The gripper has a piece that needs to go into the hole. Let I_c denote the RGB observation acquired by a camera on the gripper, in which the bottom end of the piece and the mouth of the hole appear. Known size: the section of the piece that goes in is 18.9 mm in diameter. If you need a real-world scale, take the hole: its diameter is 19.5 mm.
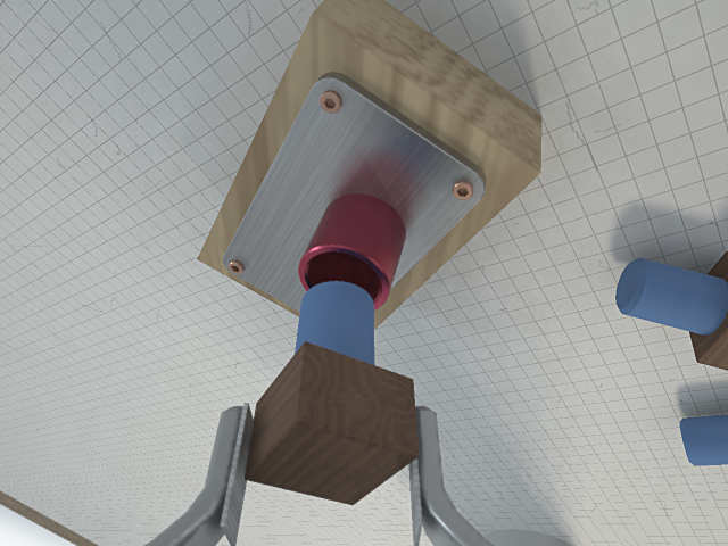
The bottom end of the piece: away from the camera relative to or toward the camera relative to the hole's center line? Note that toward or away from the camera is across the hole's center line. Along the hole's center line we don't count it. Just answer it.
Away

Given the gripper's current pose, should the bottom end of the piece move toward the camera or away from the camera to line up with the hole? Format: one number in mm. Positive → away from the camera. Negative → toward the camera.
-5

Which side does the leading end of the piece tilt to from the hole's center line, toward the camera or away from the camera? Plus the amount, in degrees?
4 deg away

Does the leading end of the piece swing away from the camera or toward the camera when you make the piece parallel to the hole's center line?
Toward

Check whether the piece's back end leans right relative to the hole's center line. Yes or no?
Yes

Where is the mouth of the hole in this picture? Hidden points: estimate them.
(342, 282)

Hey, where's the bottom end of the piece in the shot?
(337, 302)

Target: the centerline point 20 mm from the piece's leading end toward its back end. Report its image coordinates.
(334, 365)

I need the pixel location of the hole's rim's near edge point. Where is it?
(352, 257)

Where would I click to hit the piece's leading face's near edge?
(345, 282)

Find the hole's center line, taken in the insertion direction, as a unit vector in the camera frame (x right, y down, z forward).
[0.24, -0.68, 0.70]

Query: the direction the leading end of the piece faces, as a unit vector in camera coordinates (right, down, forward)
[0.00, -0.69, 0.72]

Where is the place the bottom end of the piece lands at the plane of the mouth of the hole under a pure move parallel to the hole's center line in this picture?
(341, 294)
